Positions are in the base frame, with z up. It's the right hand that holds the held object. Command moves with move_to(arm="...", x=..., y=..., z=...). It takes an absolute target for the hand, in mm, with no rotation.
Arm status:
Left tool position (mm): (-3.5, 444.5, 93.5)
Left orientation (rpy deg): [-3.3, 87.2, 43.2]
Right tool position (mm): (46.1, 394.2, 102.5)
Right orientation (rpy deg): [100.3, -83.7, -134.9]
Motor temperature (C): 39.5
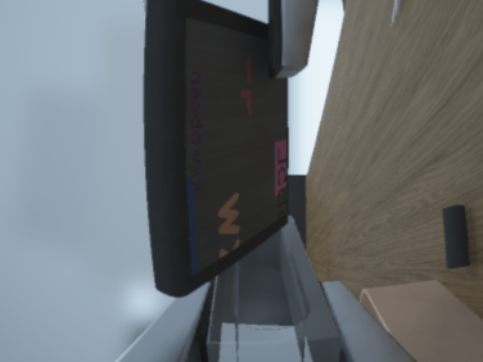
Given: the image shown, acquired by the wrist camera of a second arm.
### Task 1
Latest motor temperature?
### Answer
39.5 C
